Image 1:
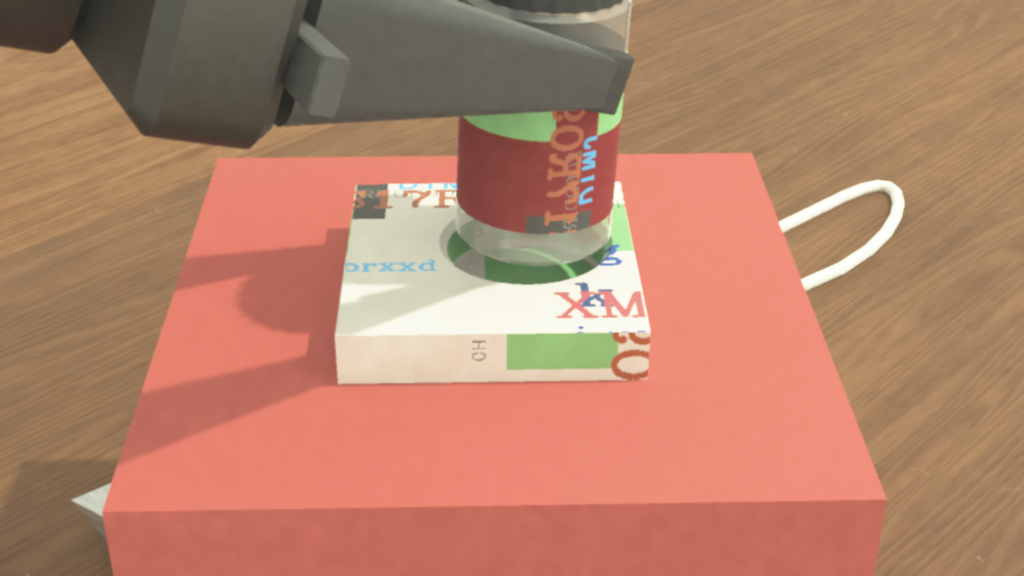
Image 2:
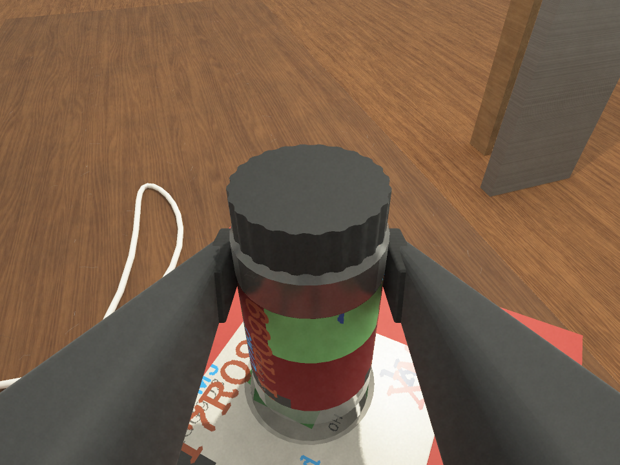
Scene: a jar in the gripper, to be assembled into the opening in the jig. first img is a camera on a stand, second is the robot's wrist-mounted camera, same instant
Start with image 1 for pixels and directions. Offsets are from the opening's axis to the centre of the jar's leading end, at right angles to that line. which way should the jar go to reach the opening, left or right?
left

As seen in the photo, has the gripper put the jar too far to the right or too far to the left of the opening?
It has put it too far to the right.

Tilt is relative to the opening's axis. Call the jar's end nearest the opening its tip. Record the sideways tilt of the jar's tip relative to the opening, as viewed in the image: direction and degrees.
Left, 3°

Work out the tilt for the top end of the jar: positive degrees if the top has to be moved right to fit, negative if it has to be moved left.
-3°

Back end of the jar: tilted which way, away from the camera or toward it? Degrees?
Away from the camera, 2°

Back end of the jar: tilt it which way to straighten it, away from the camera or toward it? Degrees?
Toward the camera, 2°
